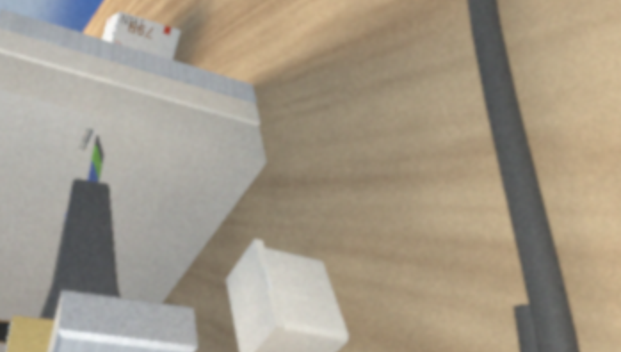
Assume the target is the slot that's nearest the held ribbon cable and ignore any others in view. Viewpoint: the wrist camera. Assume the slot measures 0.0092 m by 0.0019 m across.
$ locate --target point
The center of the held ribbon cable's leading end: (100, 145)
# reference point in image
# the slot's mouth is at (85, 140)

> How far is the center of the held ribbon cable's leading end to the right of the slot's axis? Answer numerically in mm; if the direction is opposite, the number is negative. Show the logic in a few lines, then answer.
Leading end at (100, 145), slot at (85, 140)
Gap along the axis ≈ 2.3 mm
Pushed straight in, it lands at (100, 139)
Its miss has a component of 14.8 px right
Scale that way ≈ 3.49 px/mm
Offset = 14.8 / 3.49 = 4.2 mm
So: 4.2
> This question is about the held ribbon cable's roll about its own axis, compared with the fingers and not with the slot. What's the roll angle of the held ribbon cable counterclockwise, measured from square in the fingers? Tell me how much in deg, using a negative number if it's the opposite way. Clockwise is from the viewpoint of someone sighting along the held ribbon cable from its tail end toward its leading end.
23
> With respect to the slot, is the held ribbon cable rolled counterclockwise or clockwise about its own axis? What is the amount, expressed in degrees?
30° counterclockwise
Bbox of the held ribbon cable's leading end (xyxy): [96, 135, 104, 155]
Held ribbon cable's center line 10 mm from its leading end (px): (95, 170)
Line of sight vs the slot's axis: 44°
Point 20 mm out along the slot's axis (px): (80, 193)
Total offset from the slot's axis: 4.3 mm
